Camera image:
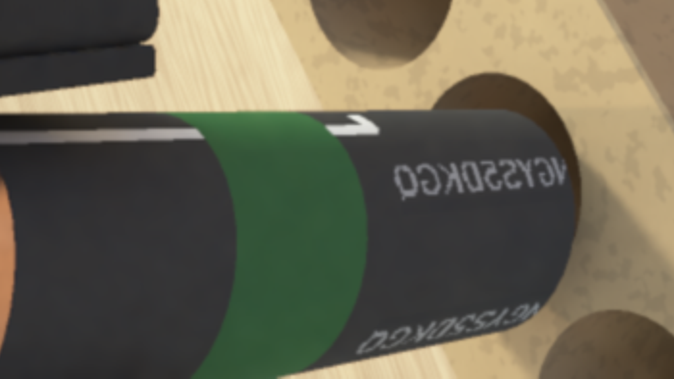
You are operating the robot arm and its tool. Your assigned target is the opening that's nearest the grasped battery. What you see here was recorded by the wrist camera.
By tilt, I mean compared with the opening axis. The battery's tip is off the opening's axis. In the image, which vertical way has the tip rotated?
Down
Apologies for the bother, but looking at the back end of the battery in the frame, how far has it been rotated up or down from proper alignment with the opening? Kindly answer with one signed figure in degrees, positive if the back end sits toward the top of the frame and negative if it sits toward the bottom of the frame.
+7°
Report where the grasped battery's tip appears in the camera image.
(492, 219)
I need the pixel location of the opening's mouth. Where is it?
(494, 183)
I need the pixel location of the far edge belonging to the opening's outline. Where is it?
(416, 205)
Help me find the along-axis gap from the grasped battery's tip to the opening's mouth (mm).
3.3
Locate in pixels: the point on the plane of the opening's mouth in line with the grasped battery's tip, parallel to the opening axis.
(517, 212)
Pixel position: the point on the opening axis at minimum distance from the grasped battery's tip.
(469, 190)
